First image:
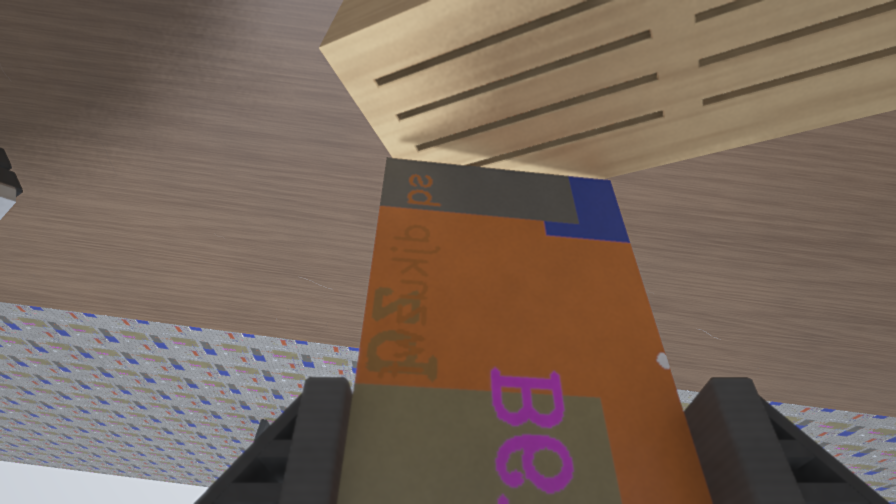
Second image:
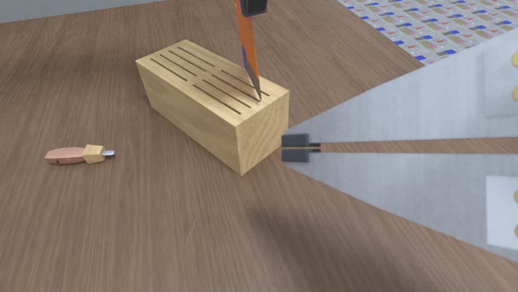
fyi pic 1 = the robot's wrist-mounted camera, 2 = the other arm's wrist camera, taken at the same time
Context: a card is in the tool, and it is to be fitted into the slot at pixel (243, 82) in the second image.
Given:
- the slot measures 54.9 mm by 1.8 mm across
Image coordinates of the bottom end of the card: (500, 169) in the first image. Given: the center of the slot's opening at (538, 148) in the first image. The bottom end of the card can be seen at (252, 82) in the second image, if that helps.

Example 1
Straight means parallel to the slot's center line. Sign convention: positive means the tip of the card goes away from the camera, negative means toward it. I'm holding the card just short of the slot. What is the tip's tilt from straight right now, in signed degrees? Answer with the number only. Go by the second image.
-5
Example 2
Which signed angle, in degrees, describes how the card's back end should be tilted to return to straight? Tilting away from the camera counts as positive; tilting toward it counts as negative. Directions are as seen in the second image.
-5°
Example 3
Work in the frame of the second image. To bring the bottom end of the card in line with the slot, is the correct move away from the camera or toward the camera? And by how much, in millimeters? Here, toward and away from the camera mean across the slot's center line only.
Away, 7 mm
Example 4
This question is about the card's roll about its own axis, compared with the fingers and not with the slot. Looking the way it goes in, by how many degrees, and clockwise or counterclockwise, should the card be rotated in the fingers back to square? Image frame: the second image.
It should be rotated 7° counterclockwise back to square.
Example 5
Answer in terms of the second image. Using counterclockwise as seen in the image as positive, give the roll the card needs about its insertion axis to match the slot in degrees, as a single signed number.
31
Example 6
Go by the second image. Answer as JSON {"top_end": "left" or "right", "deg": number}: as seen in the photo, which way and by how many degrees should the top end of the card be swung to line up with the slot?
{"top_end": "right", "deg": 4}
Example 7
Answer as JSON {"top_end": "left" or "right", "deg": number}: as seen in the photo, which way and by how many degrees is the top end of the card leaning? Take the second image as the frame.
{"top_end": "left", "deg": 4}
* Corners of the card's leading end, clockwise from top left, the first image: (392, 157), (604, 178), (603, 181), (392, 160)
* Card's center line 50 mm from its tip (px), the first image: (518, 357)
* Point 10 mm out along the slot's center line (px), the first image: (539, 177)
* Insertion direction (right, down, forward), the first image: [0.10, -0.77, 0.63]
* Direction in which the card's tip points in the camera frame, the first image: [0.00, -0.75, 0.67]
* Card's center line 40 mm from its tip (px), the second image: (245, 29)
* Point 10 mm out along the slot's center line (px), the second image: (242, 70)
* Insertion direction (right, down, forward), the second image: [0.04, 0.71, 0.70]
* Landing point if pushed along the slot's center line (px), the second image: (252, 86)
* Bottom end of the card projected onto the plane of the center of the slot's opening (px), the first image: (501, 160)
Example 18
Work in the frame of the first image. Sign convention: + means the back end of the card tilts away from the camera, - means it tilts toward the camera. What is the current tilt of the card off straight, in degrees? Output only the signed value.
-2
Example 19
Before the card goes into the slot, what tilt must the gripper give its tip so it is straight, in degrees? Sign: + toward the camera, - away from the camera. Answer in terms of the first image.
+2°
